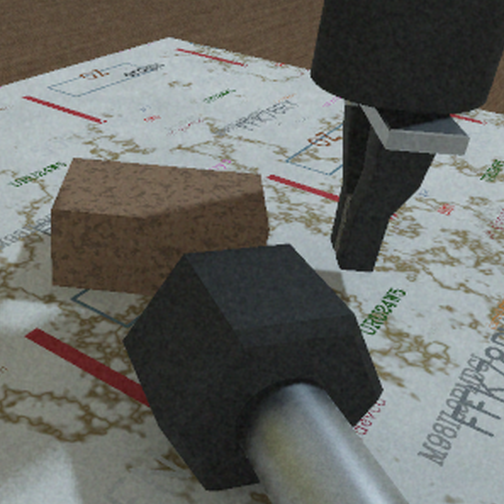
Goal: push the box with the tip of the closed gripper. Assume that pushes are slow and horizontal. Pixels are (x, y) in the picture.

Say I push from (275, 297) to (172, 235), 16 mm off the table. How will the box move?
It slides, and turns counterclockwise by about 25° (seen from above).
